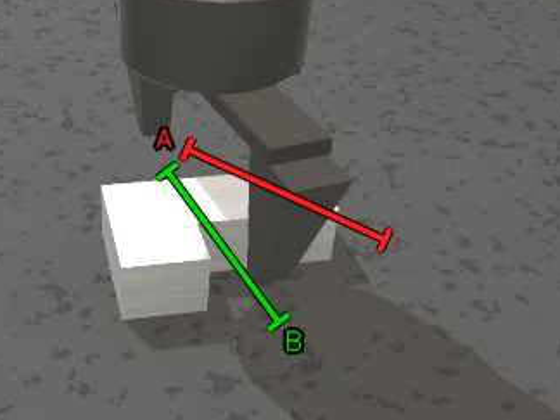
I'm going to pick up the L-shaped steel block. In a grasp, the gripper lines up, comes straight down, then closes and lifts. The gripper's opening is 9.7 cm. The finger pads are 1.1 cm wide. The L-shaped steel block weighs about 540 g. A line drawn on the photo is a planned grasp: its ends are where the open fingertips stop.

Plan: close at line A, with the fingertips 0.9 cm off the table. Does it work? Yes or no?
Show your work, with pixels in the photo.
Open fingertips: (187, 149) and (385, 239)
Way in: clear.
The fingers overlap it by 1.4 cm from their tips.
They meet a corner or a slope.
That's too steep for friction to hold.
Answer: No
